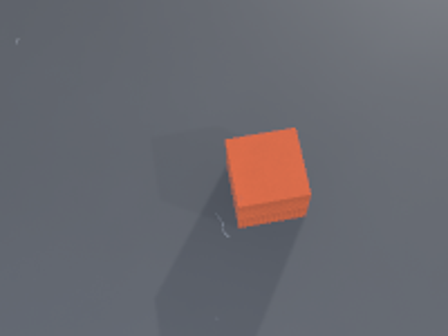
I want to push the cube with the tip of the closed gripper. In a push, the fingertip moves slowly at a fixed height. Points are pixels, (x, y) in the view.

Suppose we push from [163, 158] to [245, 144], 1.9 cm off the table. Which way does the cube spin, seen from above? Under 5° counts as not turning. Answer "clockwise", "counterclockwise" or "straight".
clockwise
